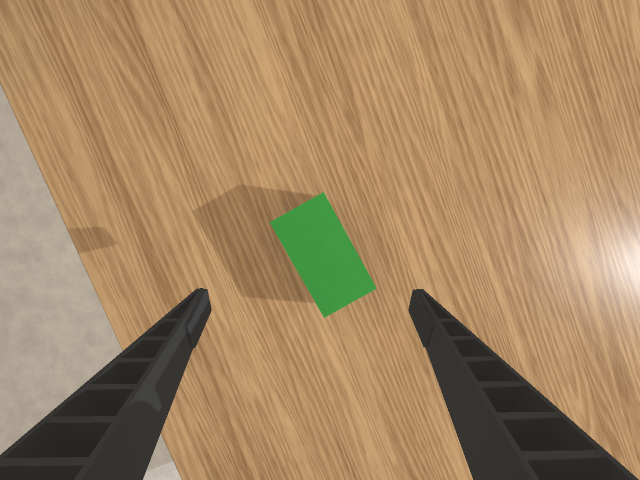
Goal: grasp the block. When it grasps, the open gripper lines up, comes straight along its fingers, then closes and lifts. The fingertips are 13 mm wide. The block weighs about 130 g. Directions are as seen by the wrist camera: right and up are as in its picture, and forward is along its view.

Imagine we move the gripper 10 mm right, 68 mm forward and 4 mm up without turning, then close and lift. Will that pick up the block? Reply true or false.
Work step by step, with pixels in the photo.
Open fingertips: (259, 274) and (395, 275)
Their height above the table: 48 mm
Way in: clear.
Between the pads: nothing. They close 8 mm short of it.
Answer: false
